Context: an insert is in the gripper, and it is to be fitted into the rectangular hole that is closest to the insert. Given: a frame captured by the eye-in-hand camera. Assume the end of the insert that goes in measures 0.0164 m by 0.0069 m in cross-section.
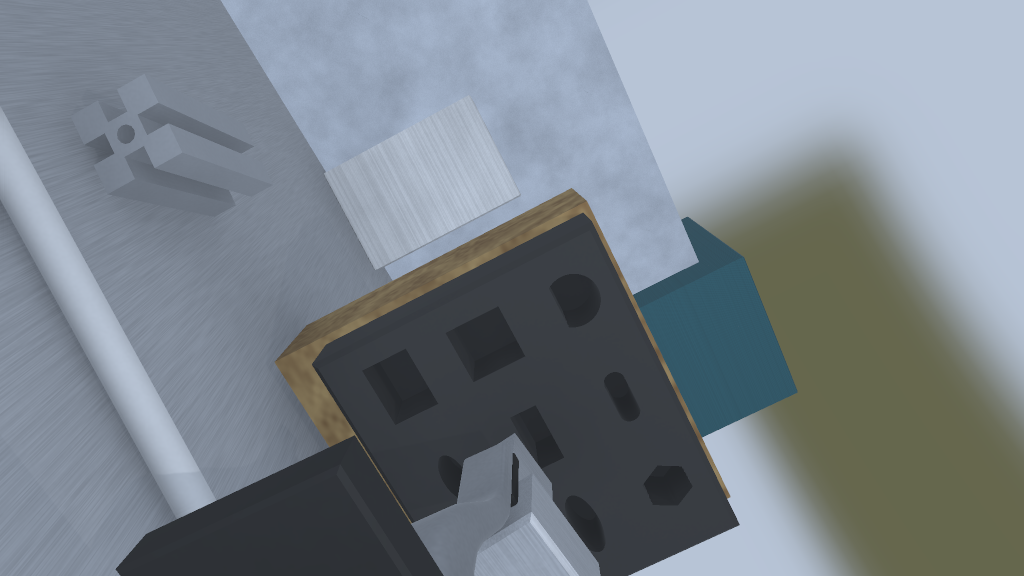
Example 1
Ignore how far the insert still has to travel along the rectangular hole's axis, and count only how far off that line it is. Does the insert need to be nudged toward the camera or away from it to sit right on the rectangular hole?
Toward it

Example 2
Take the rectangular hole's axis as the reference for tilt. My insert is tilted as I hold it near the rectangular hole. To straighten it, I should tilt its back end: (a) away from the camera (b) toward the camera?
a

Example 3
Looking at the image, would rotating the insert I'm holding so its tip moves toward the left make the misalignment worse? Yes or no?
No

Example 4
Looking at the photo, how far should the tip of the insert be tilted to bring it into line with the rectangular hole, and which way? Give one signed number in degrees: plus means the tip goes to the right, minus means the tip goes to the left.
-4°

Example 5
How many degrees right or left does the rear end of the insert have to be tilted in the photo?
4° right.

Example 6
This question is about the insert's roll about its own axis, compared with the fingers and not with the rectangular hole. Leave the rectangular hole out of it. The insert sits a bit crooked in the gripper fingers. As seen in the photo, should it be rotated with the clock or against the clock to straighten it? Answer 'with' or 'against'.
with

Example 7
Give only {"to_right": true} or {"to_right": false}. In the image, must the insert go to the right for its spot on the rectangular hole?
{"to_right": true}

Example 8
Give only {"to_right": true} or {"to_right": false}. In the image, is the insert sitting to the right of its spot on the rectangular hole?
{"to_right": false}

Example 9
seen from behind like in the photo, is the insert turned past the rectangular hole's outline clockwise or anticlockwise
anticlockwise

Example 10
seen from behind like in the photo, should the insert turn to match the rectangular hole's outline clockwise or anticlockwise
clockwise
